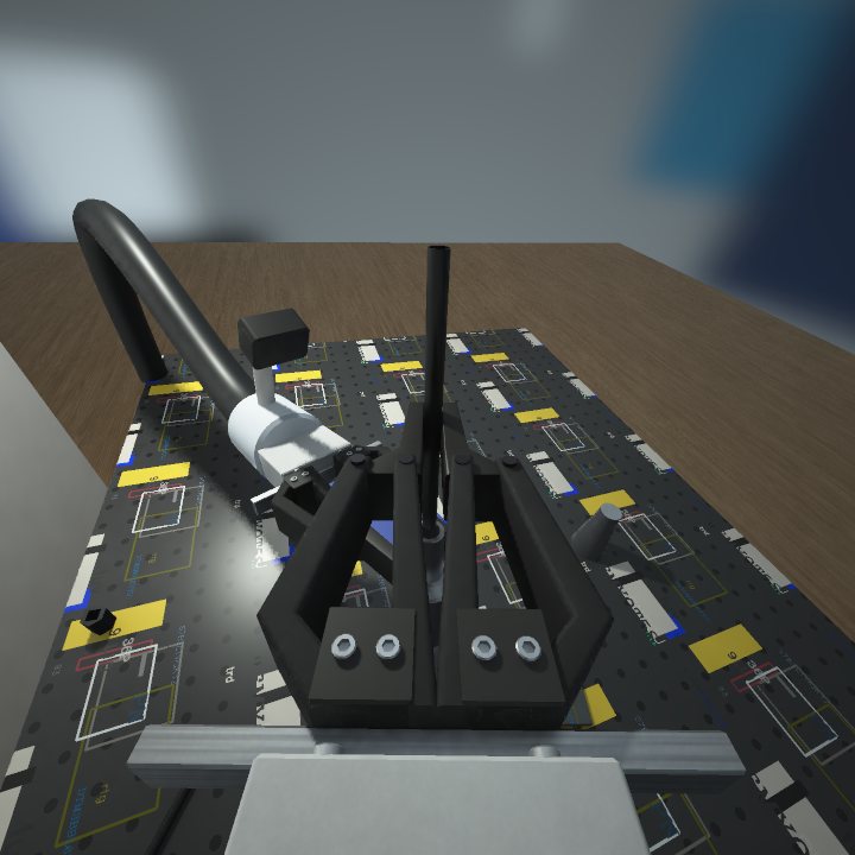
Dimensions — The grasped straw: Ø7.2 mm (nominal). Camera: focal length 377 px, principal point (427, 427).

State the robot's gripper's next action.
Tilt the grasped straw's back end 2 degrees away from the camera, pivoting on its tip. Move the grasped straw 2.1 mm towards the camera. Then slide it straight in.
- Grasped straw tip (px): (429, 523)
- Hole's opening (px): (429, 530)
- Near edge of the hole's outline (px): (428, 539)
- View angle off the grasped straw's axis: 41 degrees
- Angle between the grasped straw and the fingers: 88 degrees
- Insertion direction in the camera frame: [-0.01, 0.84, 0.54]
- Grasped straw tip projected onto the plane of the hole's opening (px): (429, 527)
